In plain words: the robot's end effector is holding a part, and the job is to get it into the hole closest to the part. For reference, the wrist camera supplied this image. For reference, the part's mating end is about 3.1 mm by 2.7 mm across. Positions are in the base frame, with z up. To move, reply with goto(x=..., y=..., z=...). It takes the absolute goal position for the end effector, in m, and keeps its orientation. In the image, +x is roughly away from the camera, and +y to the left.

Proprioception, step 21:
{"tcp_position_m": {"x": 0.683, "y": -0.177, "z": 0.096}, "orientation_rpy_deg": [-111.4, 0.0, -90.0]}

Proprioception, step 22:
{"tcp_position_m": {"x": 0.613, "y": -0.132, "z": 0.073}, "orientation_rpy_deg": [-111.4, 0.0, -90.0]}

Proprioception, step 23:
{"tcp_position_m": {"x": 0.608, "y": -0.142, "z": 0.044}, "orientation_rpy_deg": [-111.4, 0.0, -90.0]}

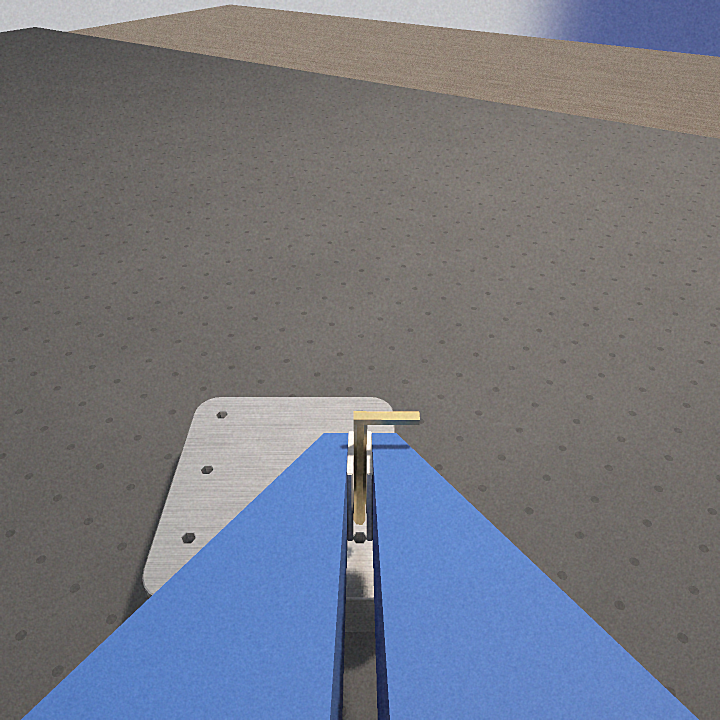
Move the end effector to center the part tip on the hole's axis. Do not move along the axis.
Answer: goto(x=0.608, y=-0.142, z=0.044)
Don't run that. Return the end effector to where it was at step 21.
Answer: goto(x=0.683, y=-0.177, z=0.096)
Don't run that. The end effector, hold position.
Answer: goto(x=0.608, y=-0.142, z=0.044)
